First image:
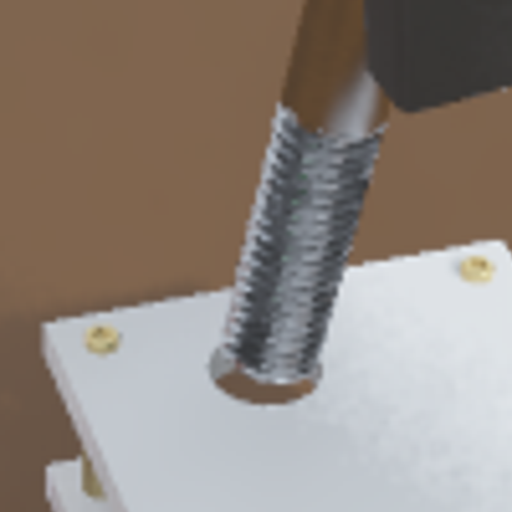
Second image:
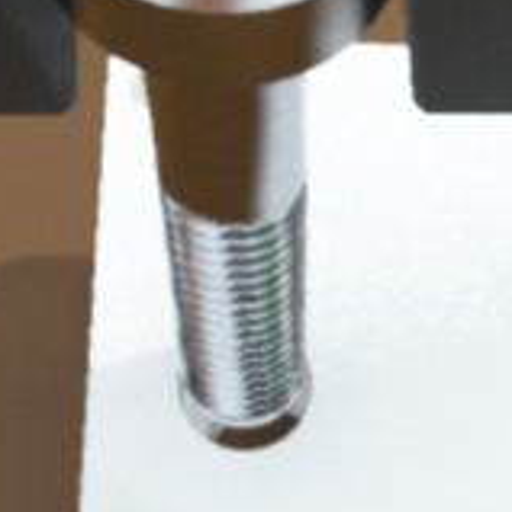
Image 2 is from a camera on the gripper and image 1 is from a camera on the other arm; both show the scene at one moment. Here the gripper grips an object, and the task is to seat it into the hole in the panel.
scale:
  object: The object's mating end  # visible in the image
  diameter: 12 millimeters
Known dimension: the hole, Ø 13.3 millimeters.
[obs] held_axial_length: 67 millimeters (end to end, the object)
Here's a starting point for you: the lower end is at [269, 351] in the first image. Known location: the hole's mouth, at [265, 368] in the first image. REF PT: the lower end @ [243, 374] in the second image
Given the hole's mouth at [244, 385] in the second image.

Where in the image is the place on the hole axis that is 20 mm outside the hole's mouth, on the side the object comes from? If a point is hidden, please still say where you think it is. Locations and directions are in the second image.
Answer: [223, 308]
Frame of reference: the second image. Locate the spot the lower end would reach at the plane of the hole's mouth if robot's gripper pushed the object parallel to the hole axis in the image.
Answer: [245, 382]
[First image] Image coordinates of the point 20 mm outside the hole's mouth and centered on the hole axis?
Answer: [273, 230]
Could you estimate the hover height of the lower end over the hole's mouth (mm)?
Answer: 2
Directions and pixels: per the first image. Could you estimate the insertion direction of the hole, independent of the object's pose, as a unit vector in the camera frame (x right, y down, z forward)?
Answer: [0.00, 0.76, 0.65]
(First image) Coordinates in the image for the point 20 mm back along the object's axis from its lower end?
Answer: [305, 215]
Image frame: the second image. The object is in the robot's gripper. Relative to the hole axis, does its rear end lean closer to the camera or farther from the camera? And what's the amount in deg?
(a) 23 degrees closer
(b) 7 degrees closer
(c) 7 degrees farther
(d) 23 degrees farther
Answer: c
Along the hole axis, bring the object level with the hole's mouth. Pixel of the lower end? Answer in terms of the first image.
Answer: [268, 368]
